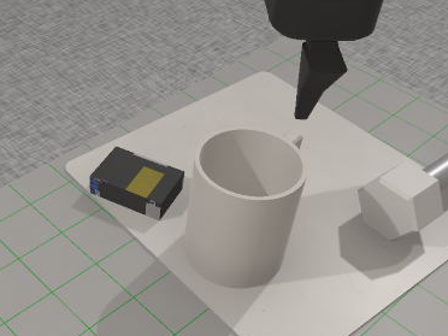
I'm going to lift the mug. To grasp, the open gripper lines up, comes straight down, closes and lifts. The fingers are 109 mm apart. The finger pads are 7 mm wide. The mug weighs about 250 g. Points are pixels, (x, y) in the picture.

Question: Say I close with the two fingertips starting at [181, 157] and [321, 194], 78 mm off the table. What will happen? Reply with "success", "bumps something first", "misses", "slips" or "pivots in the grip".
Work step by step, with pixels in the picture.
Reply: Way in: clear.
The fingers overlap it by 20 mm from their tips.
Width at the pads: 81 mm
Once gripped, the pads press on it head-on.
Weight: about 250 g
Center of mass: [244, 210], 1 mm horizontally from the middle of where it's gripped
The pads can hold that.
Answer: success
